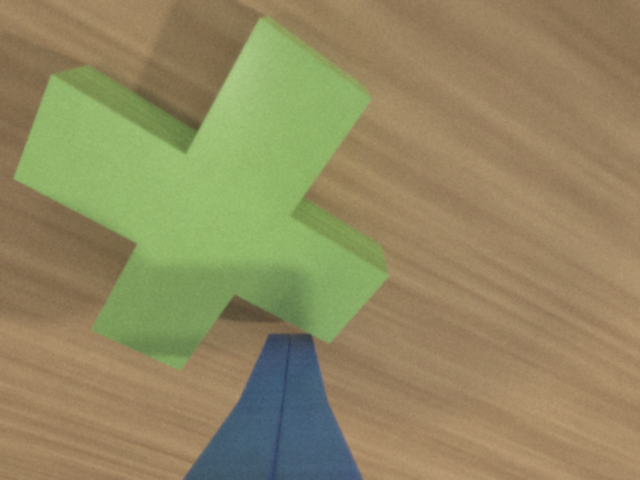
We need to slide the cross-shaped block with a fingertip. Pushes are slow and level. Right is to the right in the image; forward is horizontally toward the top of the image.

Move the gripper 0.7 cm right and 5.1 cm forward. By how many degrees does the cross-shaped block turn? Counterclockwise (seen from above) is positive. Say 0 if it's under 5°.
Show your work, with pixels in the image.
The push goes from (290, 339) to (309, 191).
In the image, it goes mostly up.
The center of mass is at (219, 215).
The push's line passes right of the center of mass.
Pushing up, right of the center of mass, turns it counterclockwise.
Answer: 40

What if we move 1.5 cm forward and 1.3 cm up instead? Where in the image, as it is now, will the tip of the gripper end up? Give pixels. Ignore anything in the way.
(286, 330)

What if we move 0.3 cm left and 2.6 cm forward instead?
(276, 270)
